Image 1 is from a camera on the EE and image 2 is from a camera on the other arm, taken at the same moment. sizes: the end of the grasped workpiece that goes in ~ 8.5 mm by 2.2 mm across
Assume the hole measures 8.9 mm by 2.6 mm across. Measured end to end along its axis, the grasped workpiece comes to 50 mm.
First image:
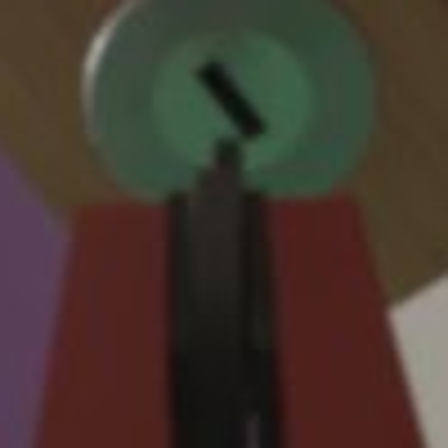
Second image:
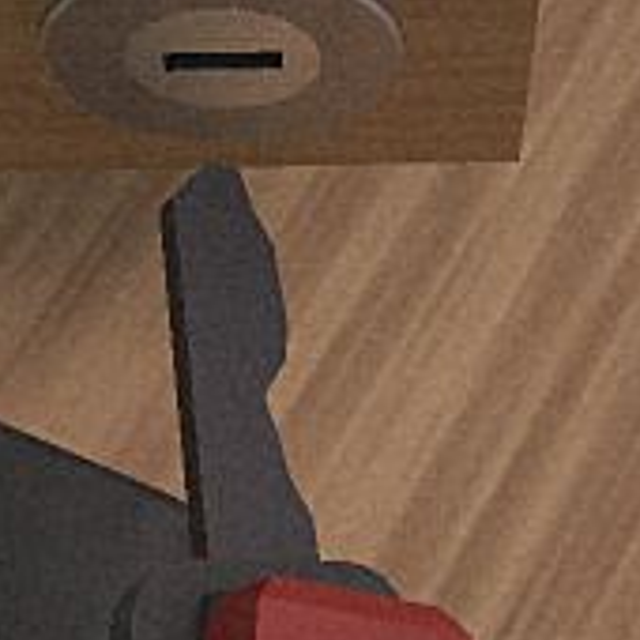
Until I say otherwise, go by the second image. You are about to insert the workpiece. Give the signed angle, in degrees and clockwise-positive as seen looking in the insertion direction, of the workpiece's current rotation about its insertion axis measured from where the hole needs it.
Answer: +33°
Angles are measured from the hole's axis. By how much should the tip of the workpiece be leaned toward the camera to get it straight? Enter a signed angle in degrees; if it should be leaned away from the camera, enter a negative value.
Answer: -2°
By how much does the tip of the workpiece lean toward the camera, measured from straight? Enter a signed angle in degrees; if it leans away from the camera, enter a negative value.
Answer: 2°
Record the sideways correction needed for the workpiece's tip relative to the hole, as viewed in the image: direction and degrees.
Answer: Right, 7°
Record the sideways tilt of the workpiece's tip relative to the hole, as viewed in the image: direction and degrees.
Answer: Left, 7°
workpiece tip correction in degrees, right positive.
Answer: 7
